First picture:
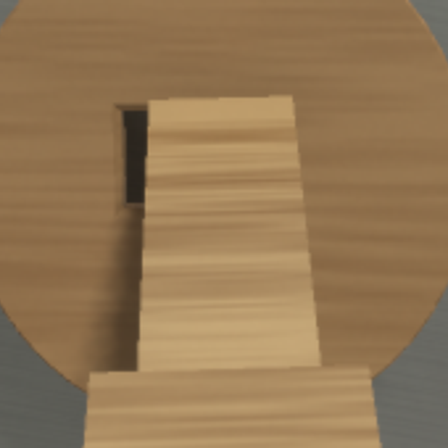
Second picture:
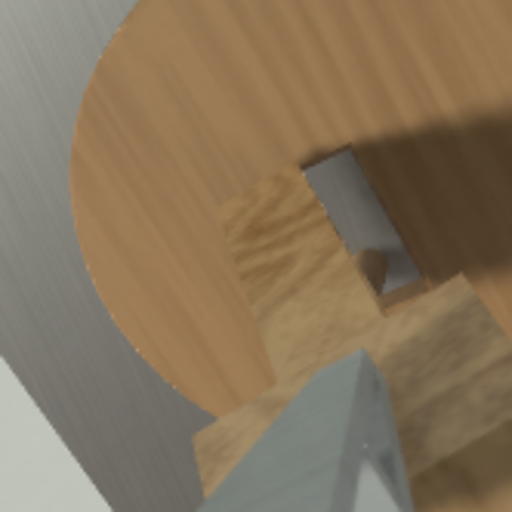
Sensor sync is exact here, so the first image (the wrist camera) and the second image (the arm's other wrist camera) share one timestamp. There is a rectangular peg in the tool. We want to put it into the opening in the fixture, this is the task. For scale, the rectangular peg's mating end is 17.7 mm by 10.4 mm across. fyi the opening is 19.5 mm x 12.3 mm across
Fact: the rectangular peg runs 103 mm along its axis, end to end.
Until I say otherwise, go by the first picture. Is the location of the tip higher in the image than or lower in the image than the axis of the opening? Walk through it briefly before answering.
Tip at (222, 137), opening at (196, 161)
Gap along the axis ≈ 4.5 mm
Pushed straight in, it lands at (223, 133)
Its miss has a component of 28.4 px toward the top of the picture
Scale that way ≈ 8.04 px/mm
Offset = 28.4 / 8.04 = 3.5 mm
Answer: higher
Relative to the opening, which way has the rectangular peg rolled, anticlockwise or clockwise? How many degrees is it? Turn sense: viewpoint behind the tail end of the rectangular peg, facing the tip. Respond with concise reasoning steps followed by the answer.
Across its tip, its midline runs from (151, 139) to (292, 135)
Matched to the opening, that would run from (151, 138) to (292, 137)
So it's rolled about 1° anticlockwise
Answer: 1° anticlockwise
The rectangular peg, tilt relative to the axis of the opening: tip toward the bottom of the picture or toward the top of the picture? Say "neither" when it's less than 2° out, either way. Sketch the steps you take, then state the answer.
Tip at (222, 137)
50 mm back along its center line: (228, 353)
If it were straight, that would be at (200, 198)
The difference has a component of 159.6 px toward the bottom of the picture
At about 9.95 px/mm, that's 159.6 / 9.95 = 16.0 mm
Its tail end leans asin(16.0 / 50) = 19° that way, so its tip points toward the top of the picture
Answer: up
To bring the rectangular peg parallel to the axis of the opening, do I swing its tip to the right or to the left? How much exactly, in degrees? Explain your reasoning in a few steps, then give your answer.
Tip at (222, 137)
50 mm back along its center line: (228, 353)
If it were straight, that would be at (200, 198)
The difference has a component of 25.3 px to the right
At about 9.91 px/mm, that's 25.3 / 9.91 = 2.6 mm
Its tail end leans asin(2.6 / 50) = 3° that way, so its tip points to the left
Answer: 3° right
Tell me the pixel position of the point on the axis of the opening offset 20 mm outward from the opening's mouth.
(187, 184)
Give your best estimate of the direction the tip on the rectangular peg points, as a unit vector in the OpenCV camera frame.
[-0.03, -0.67, 0.75]
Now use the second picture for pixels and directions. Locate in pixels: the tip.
(296, 250)
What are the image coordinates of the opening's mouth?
(342, 245)
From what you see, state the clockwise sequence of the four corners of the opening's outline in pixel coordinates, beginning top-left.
(254, 196), (348, 153), (428, 294), (338, 333)
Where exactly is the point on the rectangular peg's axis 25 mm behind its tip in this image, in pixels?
(325, 313)
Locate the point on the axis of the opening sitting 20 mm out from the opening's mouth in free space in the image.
(321, 328)
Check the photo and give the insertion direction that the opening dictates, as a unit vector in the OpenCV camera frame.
[0.06, -0.59, 0.80]
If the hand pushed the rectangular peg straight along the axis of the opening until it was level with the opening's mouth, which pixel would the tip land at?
(301, 232)
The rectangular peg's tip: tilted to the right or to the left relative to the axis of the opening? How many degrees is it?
11° left
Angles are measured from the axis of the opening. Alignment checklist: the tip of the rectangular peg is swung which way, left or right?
left
